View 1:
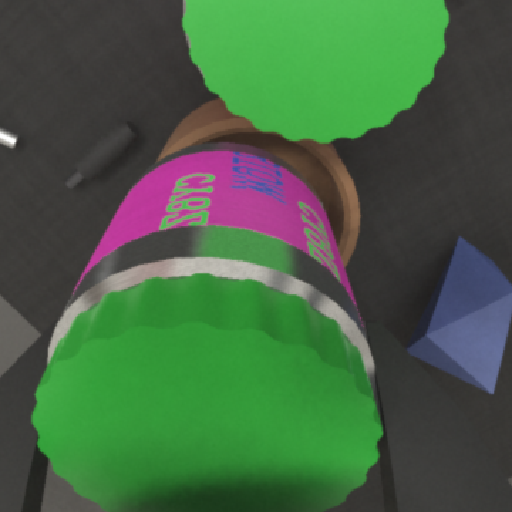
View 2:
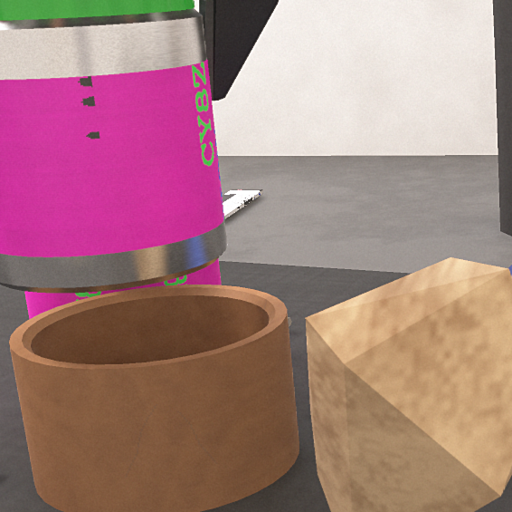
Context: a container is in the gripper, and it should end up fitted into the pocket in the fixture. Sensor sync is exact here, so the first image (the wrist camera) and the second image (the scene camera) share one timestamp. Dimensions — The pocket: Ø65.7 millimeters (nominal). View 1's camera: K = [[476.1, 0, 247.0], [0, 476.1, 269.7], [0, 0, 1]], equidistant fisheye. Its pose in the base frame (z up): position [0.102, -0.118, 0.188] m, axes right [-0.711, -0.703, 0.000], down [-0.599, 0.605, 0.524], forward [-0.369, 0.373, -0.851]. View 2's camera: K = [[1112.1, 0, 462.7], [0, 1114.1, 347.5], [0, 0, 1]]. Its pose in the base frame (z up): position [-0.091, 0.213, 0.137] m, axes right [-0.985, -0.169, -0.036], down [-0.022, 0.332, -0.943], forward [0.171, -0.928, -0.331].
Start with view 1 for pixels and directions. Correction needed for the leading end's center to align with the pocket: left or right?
Right
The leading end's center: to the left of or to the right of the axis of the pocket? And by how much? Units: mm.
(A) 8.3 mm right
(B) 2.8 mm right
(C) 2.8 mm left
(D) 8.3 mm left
D
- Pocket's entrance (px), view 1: (249, 227)
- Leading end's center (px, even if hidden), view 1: (222, 243)
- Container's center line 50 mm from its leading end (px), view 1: (212, 353)
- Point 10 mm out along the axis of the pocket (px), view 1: (249, 241)
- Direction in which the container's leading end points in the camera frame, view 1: [0.00, -0.52, 0.85]
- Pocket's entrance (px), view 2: (151, 322)
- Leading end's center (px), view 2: (110, 262)
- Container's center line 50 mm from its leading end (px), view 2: (83, 77)
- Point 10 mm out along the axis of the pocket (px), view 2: (147, 288)
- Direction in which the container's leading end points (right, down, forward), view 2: [0.04, 0.94, 0.33]
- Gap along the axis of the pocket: 18.3 mm
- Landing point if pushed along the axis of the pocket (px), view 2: (119, 324)
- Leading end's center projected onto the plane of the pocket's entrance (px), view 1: (225, 217)
